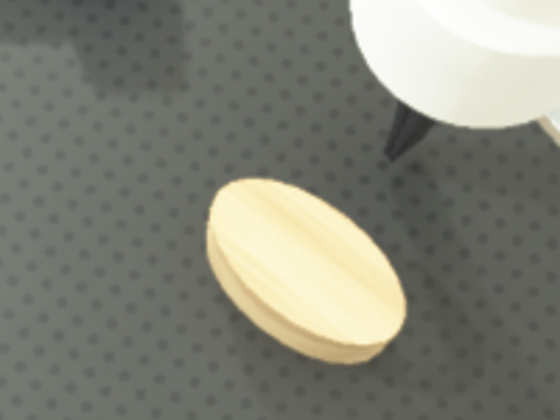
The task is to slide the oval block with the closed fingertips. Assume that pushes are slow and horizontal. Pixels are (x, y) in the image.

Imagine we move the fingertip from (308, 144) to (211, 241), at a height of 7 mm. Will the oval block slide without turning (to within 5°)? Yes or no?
No
